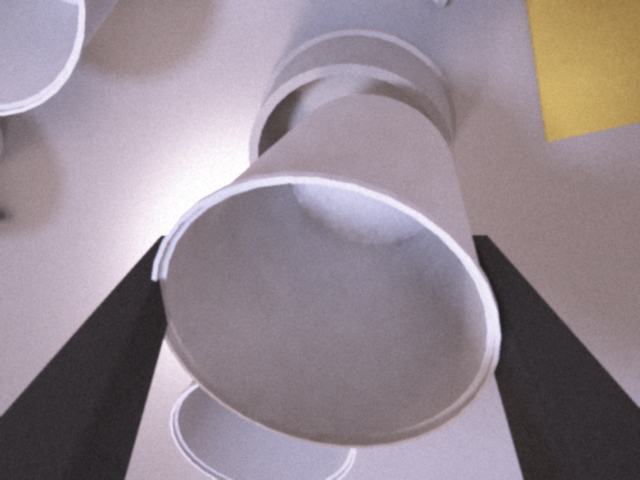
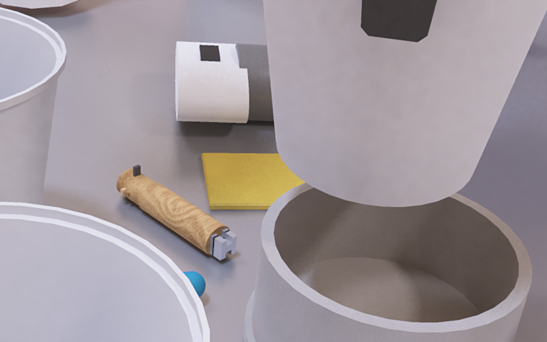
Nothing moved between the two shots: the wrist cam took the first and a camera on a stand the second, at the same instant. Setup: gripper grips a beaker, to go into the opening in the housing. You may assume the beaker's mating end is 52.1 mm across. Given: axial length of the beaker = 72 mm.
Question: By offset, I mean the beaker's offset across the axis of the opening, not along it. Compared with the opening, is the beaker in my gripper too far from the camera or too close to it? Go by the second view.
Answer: It's too far from the camera.
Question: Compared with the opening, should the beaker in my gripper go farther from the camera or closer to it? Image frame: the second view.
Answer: It should go closer to the camera.
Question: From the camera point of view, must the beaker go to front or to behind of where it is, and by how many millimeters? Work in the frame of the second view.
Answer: To front, 7.1 mm
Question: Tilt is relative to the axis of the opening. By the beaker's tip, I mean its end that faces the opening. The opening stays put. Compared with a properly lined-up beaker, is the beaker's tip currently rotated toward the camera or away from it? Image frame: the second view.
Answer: The tip is rotated 5° away from the camera.
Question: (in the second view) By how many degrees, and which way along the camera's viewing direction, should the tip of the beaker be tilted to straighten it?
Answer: 5° toward the camera
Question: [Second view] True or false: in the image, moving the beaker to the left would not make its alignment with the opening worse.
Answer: False
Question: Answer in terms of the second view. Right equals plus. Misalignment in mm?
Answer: -9.8 mm
